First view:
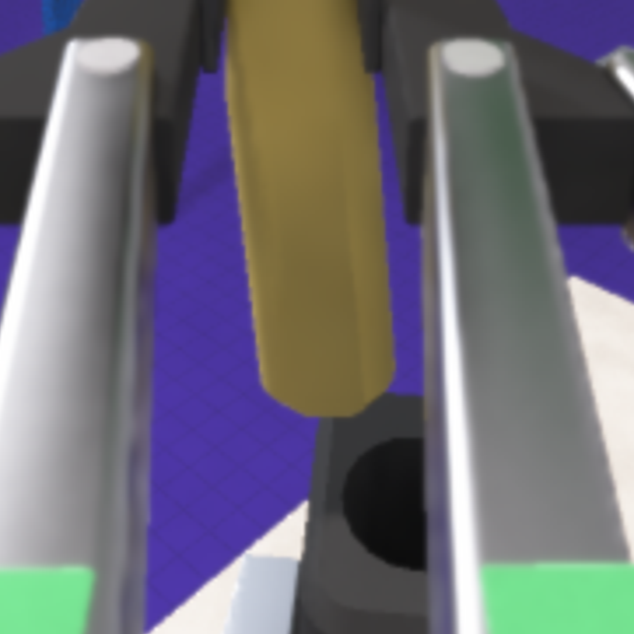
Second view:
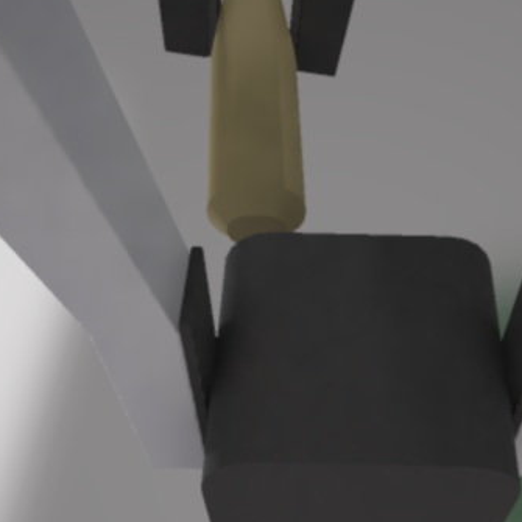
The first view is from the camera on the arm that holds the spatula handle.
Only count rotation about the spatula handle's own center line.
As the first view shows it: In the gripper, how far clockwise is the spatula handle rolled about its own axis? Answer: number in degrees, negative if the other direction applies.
4

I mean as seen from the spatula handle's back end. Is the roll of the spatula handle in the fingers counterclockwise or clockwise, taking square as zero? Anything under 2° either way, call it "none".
Clockwise

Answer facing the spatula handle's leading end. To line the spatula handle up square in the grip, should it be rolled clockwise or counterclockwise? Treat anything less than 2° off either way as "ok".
Clockwise

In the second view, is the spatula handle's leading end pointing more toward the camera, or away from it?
Toward
